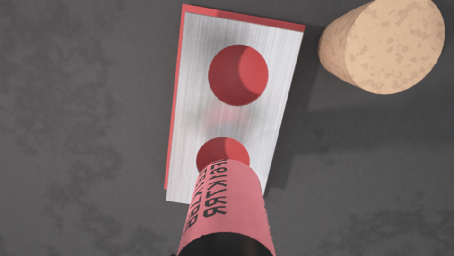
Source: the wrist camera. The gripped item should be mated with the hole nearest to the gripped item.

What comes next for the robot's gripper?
Shift the gripped item 2.5 mm left and 1.9 mm away from the camera. Then push it straight in.

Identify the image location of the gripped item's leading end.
x=227, y=188

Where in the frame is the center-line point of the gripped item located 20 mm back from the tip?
x=227, y=221

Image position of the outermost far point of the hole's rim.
x=222, y=186

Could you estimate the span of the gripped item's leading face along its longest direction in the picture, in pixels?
65

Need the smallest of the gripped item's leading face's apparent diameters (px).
57

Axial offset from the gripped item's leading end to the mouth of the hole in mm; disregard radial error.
27.9 mm

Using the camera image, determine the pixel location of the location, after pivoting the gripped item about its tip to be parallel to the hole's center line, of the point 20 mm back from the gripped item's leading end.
x=228, y=221

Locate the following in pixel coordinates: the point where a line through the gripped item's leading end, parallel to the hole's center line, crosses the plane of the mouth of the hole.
x=227, y=159

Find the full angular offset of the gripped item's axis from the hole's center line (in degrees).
1
